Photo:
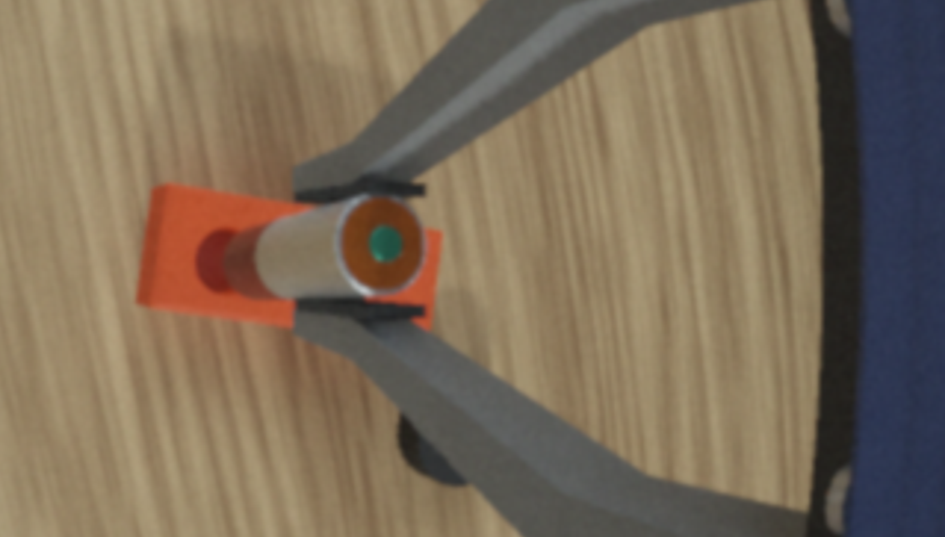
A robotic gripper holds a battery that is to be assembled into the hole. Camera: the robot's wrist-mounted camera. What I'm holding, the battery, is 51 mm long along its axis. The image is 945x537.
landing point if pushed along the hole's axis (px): x=206, y=261
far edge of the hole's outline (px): x=260, y=262
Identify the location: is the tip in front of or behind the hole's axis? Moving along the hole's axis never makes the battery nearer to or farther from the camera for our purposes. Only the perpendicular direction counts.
in front
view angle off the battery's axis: 20 degrees
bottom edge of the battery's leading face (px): x=258, y=301
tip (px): x=259, y=263
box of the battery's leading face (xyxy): [222, 225, 294, 301]
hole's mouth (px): x=228, y=261
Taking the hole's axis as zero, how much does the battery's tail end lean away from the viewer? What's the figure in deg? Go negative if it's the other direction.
2
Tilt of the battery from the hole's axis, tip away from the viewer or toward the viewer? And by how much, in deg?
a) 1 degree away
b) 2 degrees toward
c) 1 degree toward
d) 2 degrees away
b
